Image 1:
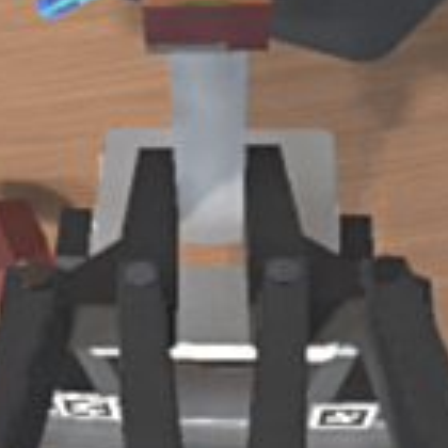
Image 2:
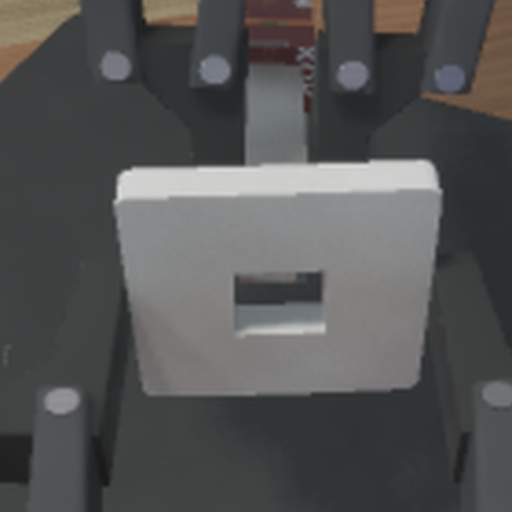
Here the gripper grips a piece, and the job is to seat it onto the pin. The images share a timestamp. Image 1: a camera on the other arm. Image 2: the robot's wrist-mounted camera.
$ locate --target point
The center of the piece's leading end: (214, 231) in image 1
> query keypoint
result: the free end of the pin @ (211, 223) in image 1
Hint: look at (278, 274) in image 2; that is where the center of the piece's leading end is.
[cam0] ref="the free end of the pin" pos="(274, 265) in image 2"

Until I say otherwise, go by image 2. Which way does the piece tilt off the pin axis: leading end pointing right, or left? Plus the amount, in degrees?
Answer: left, 1.4°
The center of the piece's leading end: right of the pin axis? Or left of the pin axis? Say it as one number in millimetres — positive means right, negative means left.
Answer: 1
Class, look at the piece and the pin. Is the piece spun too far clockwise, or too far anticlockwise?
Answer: anticlockwise
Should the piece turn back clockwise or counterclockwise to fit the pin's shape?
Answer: clockwise
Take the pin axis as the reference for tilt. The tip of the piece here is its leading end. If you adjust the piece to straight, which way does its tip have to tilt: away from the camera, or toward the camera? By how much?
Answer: Away from the camera, 4.7 degrees
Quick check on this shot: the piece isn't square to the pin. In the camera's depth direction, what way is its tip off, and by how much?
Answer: Toward the camera, 4.7°
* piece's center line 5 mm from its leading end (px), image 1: (215, 242)
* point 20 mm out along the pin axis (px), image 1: (212, 273)
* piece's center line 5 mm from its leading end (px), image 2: (279, 297)
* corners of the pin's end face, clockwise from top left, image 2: (254, 248), (297, 250), (295, 281), (252, 280)
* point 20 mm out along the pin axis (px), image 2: (275, 355)
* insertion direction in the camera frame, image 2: [0.02, -0.51, 0.86]
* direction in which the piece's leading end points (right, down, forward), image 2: [0.00, -0.58, 0.82]
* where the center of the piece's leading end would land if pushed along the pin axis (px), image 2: (278, 264)
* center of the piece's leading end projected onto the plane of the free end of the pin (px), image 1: (214, 224)
